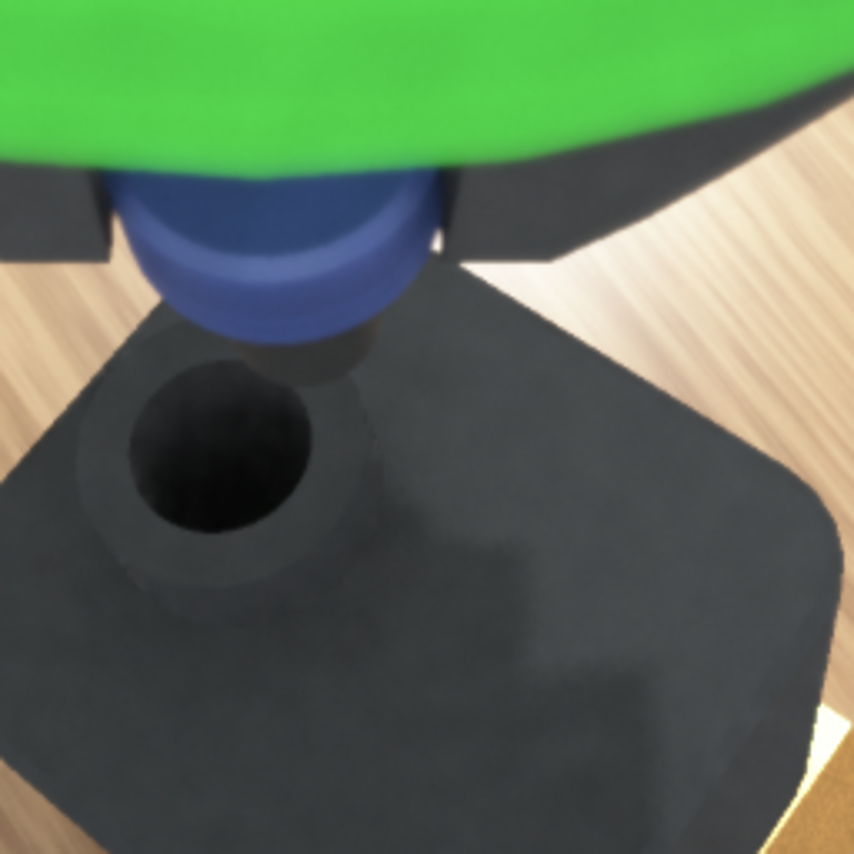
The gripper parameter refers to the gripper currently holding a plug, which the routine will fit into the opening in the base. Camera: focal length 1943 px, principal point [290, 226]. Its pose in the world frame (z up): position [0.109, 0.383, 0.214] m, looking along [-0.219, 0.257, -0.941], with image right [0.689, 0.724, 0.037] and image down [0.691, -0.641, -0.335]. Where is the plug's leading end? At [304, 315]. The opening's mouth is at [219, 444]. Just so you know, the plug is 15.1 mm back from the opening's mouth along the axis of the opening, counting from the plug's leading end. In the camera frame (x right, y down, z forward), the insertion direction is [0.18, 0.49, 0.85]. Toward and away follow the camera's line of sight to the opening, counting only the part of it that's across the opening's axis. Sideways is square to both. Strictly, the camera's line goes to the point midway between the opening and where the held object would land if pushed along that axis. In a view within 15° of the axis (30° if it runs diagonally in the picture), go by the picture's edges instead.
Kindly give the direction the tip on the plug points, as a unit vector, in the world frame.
[0.14, 0.02, -0.99]
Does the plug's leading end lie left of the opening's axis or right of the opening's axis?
Right
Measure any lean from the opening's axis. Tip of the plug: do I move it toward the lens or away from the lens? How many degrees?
Toward the lens, 7°
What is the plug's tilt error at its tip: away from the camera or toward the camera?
The tip is off by 7° away from the camera.
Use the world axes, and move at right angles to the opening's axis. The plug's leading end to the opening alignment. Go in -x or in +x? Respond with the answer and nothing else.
-x
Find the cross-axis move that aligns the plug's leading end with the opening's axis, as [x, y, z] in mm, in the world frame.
[-4.1, -8.6, -1.5]
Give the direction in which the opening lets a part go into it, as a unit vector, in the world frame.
[0.27, 0.04, -0.96]
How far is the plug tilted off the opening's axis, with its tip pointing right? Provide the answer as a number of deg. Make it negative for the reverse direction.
-4
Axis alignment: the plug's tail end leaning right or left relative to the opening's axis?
Right
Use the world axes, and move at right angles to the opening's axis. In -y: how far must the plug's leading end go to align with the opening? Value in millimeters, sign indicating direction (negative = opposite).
8.6
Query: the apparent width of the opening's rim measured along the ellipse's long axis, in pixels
188 px
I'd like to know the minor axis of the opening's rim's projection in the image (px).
167 px
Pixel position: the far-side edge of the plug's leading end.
[274, 251]
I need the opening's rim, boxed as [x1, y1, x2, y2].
[129, 360, 312, 533]
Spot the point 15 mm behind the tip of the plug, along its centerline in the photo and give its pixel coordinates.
[288, 227]
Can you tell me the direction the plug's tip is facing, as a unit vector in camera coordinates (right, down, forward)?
[0.07, 0.41, 0.91]
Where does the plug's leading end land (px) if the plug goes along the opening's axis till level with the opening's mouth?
[338, 403]
